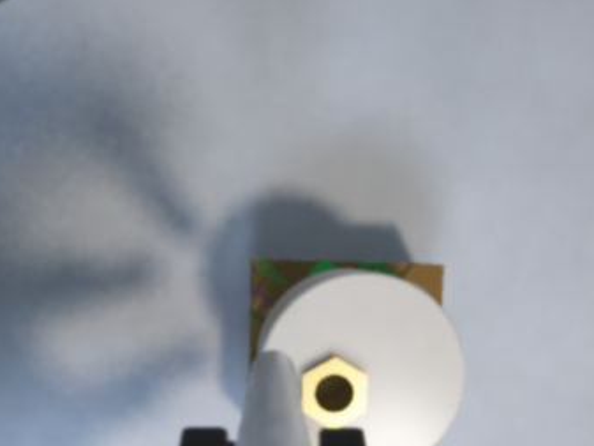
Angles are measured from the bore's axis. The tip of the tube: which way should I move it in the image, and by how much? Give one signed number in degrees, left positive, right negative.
2.9°
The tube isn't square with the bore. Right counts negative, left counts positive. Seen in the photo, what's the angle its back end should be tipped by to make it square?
-2.9°
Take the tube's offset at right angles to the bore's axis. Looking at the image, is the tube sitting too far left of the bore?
Yes
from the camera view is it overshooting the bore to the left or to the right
to the left
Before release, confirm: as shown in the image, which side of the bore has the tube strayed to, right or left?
Left
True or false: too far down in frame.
False
